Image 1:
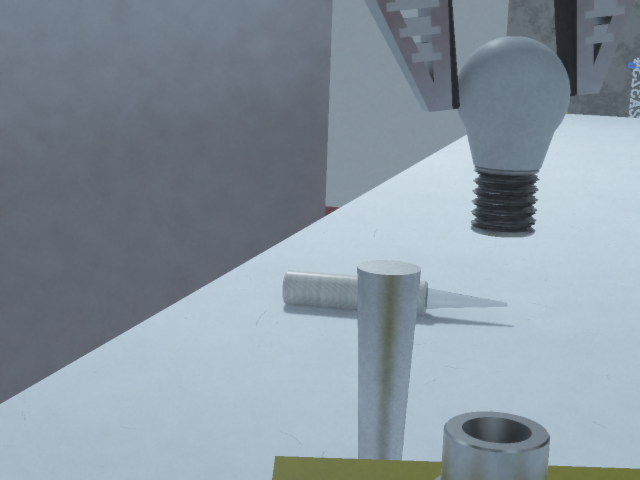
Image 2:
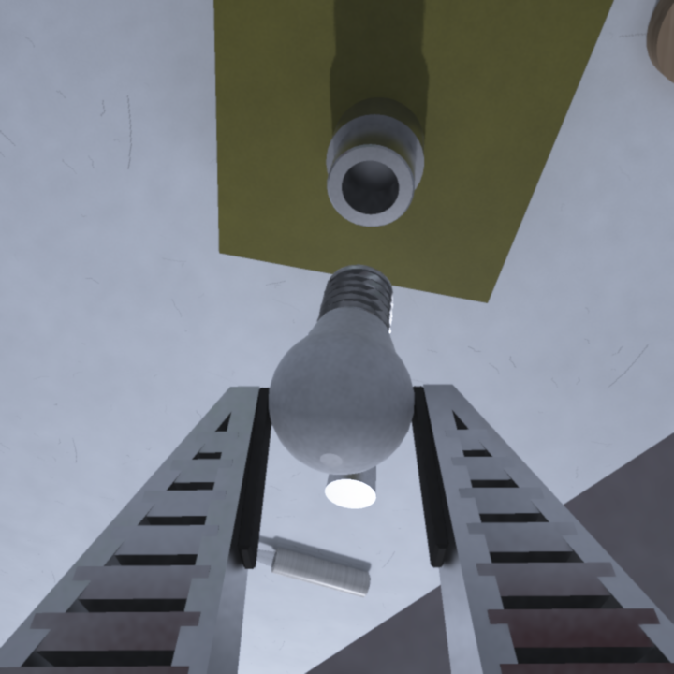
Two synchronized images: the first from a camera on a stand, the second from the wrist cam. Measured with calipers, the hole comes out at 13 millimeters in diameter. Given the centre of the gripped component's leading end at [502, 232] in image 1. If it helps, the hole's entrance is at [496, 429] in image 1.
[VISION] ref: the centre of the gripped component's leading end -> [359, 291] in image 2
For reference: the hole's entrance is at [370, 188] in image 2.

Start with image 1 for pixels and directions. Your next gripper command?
Move the gripped component 0.0015 m right. Then slide it straight in.
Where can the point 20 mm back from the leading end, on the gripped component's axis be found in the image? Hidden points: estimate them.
[510, 121]
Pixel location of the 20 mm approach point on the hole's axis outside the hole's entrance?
[504, 327]
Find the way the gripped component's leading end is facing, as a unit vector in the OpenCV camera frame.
[-0.04, 0.98, 0.19]
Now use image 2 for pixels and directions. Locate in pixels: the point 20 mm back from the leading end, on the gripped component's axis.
[345, 374]
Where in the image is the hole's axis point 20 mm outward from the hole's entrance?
[361, 233]
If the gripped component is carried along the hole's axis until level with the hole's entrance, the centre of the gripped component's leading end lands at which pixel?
[375, 192]
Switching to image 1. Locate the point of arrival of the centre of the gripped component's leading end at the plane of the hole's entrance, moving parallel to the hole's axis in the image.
[488, 428]
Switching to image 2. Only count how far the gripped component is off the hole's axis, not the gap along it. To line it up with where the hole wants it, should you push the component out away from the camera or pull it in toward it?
Pull in
